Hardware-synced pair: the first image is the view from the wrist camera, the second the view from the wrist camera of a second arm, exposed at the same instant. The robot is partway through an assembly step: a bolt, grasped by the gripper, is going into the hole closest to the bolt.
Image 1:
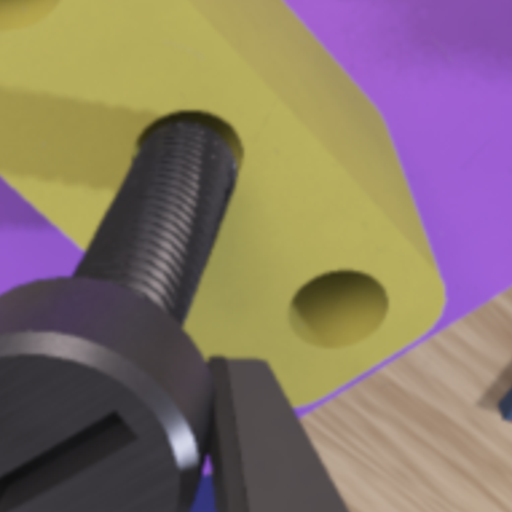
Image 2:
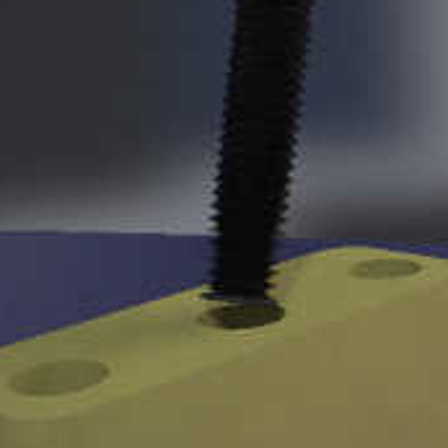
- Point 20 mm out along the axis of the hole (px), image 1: (199, 234)
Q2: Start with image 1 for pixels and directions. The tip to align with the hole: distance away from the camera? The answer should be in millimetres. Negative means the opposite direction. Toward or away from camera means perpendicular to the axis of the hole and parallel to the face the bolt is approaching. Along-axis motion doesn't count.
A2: 0
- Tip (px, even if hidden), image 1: (188, 168)
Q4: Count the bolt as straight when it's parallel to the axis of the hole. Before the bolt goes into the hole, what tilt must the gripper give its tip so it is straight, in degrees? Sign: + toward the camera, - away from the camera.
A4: +14°
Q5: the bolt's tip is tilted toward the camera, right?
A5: no
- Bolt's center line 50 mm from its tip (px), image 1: (119, 319)
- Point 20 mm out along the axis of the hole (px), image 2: (232, 214)
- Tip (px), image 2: (238, 303)
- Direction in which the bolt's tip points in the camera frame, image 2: [-0.12, 0.99, 0.02]
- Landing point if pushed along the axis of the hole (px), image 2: (239, 315)
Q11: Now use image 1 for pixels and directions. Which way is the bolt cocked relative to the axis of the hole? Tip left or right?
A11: Right
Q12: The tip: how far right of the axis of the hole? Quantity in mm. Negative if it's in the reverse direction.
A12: 0
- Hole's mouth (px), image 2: (241, 315)
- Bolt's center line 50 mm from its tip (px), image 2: (269, 49)
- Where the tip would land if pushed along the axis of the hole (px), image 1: (186, 159)
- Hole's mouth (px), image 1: (187, 157)
